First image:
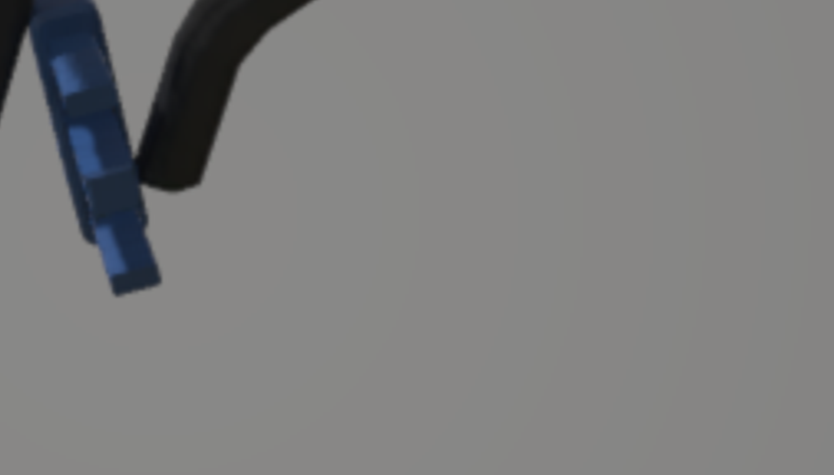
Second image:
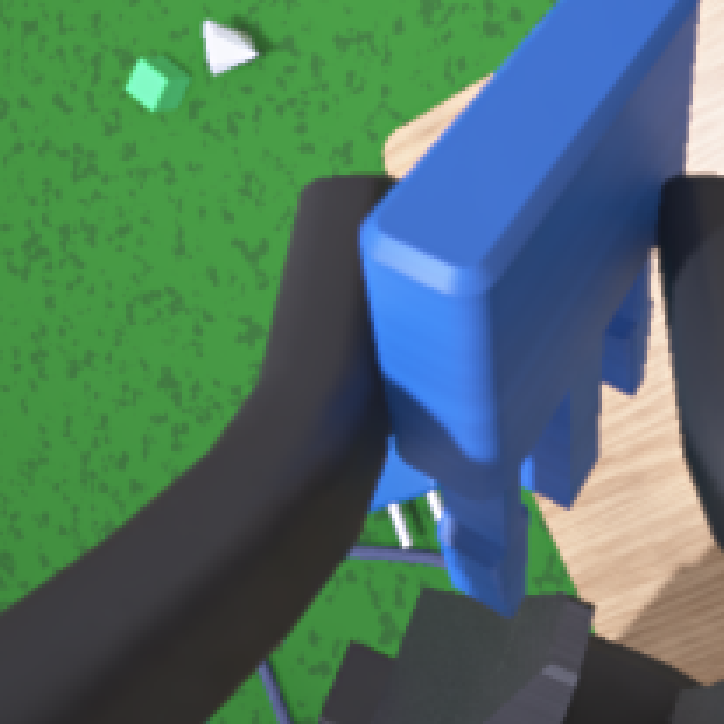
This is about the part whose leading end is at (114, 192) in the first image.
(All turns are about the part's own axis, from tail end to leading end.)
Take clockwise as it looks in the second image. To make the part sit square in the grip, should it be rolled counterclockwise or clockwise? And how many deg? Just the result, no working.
Counterclockwise, 30 degrees
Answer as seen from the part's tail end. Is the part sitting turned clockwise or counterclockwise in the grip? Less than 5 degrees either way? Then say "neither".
Clockwise
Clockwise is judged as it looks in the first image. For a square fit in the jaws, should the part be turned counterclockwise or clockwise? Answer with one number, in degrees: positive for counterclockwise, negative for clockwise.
-30
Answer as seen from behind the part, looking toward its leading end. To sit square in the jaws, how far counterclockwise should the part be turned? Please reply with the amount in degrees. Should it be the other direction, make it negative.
30
